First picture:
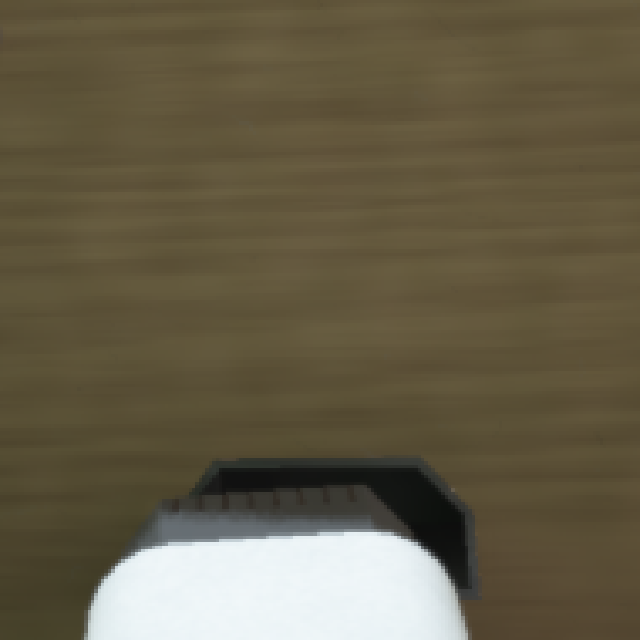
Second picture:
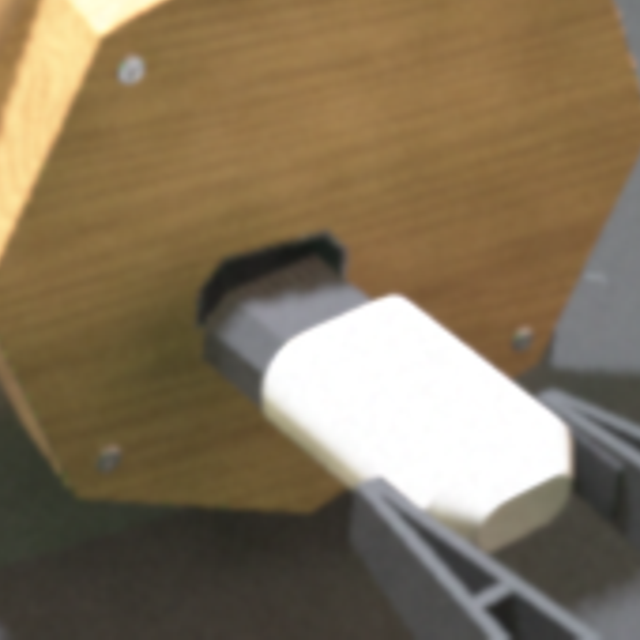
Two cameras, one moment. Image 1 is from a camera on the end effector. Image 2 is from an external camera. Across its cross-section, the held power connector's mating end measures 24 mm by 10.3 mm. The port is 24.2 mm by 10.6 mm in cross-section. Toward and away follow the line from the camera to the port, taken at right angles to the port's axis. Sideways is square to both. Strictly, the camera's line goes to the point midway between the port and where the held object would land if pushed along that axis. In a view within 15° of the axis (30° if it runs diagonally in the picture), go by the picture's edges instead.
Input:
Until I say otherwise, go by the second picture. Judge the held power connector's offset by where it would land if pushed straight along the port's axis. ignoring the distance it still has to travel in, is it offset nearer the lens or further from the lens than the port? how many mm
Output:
nearer the lens, 2 mm

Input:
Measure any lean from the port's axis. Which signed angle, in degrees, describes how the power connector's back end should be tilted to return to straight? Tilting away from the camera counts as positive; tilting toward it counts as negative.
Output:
-7°

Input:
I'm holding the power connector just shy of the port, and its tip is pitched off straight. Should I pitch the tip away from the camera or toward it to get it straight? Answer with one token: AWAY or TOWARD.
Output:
AWAY

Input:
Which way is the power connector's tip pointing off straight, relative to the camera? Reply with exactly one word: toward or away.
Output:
toward

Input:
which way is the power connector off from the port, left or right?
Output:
left

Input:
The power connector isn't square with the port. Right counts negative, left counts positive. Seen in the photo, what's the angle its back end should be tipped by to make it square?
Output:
9°
